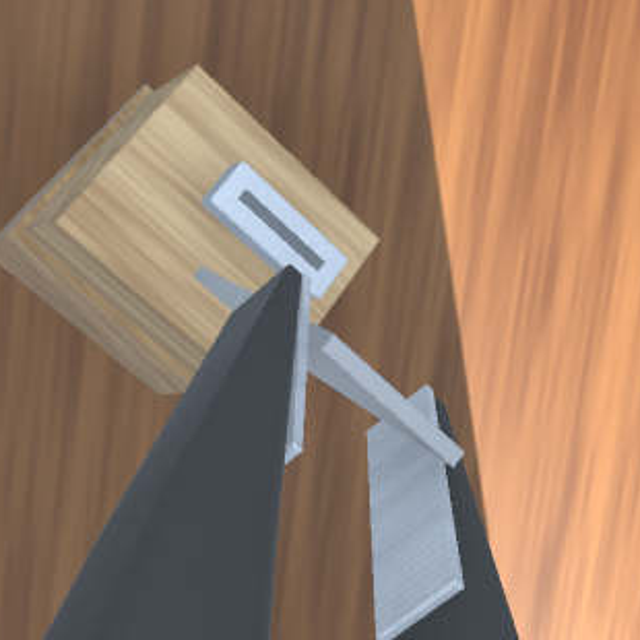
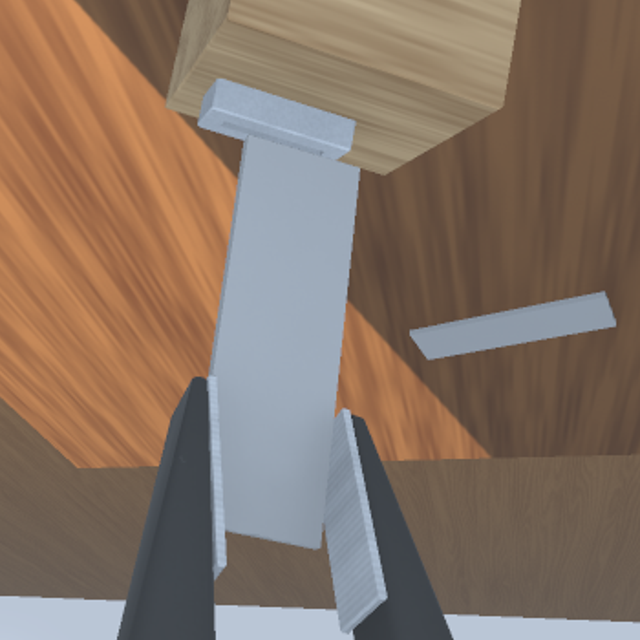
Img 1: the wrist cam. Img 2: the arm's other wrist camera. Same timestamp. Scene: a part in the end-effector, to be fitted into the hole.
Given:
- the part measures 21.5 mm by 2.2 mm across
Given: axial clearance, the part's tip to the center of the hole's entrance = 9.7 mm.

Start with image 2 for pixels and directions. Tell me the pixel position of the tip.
[302, 153]

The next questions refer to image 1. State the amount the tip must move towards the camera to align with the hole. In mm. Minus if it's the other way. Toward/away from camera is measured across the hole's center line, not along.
-12.3

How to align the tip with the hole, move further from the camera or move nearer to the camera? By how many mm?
12.3 mm further

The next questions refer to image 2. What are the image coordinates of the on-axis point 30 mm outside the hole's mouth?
[243, 281]

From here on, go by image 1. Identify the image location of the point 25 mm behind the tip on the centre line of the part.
[282, 334]

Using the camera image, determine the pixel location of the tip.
[241, 310]

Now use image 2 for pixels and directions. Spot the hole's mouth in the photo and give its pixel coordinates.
[272, 138]

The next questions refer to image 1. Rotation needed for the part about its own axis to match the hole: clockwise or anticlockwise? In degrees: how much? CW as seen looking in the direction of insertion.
0°

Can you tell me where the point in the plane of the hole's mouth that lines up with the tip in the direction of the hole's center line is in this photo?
[222, 308]

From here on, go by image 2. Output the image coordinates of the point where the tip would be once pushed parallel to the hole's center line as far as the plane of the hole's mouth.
[312, 103]

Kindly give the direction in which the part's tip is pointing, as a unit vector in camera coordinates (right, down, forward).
[0.17, -0.94, 0.29]

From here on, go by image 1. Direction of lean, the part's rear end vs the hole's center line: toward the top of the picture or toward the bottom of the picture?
down

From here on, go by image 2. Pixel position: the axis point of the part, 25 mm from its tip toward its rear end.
[286, 282]

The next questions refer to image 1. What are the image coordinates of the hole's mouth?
[282, 230]

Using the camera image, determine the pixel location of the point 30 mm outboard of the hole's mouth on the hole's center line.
[353, 222]

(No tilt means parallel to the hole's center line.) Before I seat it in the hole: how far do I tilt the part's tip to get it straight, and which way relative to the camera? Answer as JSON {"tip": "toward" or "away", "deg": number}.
{"tip": "toward", "deg": 6}

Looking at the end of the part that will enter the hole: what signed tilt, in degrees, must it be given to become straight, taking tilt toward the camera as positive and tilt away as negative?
6°

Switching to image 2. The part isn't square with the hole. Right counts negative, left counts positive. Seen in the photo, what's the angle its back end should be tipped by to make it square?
3°

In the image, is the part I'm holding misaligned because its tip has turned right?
No
